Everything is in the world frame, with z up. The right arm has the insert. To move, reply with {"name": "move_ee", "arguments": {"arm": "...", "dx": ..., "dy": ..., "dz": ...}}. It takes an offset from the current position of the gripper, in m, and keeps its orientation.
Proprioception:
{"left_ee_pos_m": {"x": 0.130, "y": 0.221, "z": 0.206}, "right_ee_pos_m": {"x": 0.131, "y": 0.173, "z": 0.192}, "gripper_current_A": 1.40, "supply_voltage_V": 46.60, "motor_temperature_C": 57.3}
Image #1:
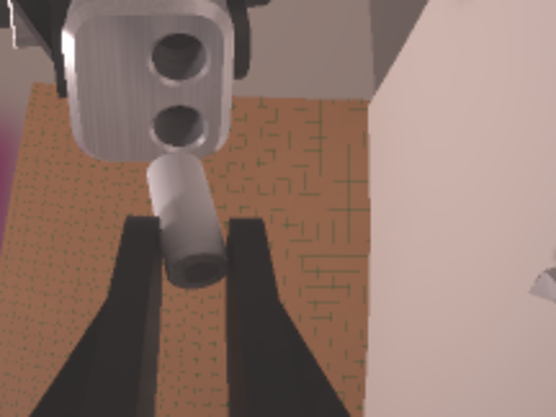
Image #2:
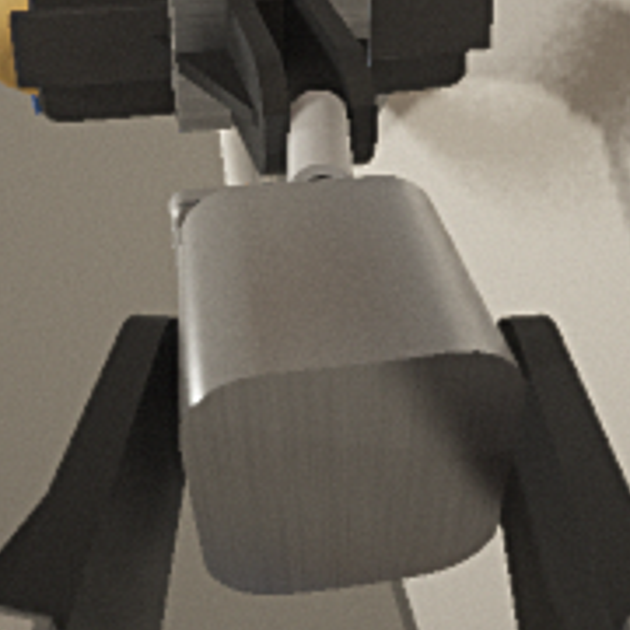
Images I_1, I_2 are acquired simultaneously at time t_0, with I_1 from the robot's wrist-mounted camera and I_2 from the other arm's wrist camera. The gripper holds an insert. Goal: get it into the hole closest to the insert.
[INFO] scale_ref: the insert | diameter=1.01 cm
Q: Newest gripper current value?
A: 1.40 A
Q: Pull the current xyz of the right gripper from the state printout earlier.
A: {"x": 0.131, "y": 0.173, "z": 0.192}
